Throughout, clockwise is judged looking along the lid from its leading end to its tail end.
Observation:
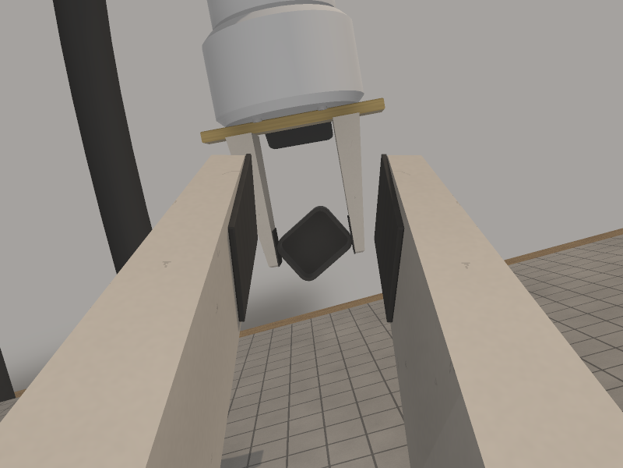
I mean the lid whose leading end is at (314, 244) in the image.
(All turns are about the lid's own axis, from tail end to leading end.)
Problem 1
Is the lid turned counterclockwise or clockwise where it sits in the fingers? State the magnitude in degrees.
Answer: counterclockwise, 32 degrees

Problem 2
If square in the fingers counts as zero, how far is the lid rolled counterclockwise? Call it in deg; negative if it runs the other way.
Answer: 32
